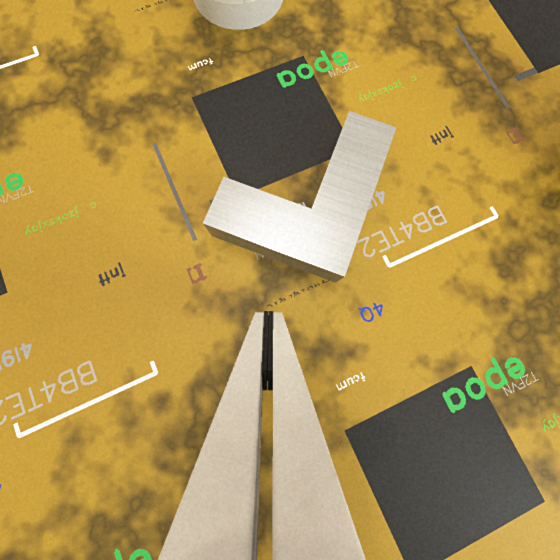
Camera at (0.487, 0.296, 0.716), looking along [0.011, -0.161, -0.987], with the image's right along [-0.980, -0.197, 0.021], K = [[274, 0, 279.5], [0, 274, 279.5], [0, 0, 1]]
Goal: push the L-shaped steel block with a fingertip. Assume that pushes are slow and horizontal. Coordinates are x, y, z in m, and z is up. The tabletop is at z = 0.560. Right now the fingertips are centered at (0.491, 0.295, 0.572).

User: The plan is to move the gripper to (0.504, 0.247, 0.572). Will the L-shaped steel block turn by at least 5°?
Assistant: Yes.

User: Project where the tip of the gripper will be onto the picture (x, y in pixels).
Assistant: (263, 230)

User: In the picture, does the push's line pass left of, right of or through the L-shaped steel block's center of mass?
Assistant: Left of it
